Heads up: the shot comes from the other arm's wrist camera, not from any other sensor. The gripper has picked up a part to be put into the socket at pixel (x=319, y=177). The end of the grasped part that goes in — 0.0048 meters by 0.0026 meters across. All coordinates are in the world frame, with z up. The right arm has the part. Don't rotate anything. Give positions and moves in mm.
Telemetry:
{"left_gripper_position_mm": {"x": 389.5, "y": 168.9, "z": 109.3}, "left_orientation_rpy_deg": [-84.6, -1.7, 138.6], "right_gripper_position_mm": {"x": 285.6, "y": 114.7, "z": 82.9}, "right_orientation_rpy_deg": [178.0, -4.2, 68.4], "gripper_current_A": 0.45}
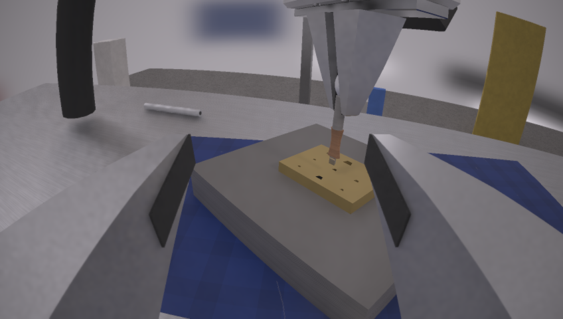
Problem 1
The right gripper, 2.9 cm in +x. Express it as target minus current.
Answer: {"x": 29.0, "y": 0.0, "z": 0.0}
